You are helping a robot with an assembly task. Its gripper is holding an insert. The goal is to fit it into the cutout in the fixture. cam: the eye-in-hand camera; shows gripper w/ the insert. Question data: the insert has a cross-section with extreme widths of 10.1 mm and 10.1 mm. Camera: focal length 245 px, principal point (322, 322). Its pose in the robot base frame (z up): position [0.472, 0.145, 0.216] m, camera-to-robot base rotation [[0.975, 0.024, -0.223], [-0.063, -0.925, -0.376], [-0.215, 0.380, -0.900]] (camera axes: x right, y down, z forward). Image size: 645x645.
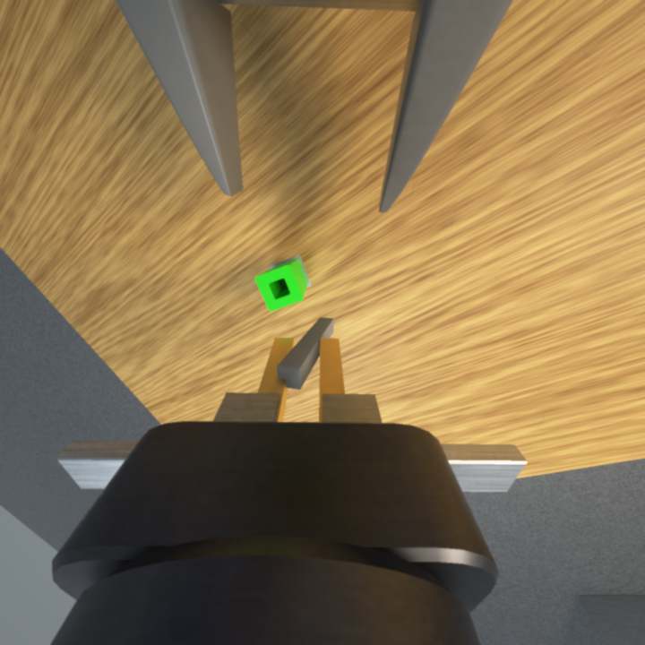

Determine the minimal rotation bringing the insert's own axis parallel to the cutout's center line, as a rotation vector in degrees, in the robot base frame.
[2, 13, -1]

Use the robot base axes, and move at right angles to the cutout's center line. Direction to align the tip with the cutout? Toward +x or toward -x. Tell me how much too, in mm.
-x, 30 mm

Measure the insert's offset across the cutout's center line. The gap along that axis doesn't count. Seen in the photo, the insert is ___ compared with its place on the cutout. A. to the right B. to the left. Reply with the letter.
A

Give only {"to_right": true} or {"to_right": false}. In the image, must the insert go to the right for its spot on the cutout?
{"to_right": false}

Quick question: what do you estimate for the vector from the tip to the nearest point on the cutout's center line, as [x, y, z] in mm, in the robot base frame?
[-30.0, 26.7, 5.0]

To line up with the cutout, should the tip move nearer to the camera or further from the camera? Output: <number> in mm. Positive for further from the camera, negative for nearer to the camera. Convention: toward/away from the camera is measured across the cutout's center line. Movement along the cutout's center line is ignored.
-15

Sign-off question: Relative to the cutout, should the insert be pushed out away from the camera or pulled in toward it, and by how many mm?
In toward the camera, 15 mm

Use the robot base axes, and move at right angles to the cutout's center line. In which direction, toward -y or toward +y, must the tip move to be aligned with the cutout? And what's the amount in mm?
+y, 27 mm

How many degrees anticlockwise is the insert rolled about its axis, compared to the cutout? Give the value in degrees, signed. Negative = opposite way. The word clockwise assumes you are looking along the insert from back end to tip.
-21

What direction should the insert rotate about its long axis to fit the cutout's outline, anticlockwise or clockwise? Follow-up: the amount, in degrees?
Anticlockwise, 21 degrees
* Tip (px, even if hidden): (326, 324)
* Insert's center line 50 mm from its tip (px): (306, 353)
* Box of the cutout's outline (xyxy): [267, 277, 290, 299]
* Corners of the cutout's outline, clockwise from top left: (267, 283), (283, 277), (290, 293), (274, 299)
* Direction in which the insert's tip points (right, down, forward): [0.22, -0.28, 0.93]
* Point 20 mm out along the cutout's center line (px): (273, 295)
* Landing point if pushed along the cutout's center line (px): (326, 323)
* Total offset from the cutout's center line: 40 mm
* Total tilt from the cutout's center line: 13 degrees
